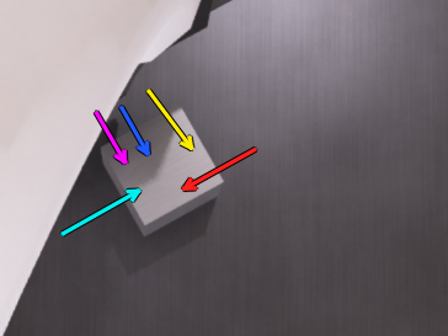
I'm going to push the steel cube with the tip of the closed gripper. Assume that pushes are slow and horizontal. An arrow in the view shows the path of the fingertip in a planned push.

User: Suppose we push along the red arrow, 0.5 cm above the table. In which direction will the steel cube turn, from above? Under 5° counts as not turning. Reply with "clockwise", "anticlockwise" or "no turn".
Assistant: clockwise

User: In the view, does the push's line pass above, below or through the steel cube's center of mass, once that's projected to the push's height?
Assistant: Below it

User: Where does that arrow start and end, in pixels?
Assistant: From (254, 149) to (184, 188)
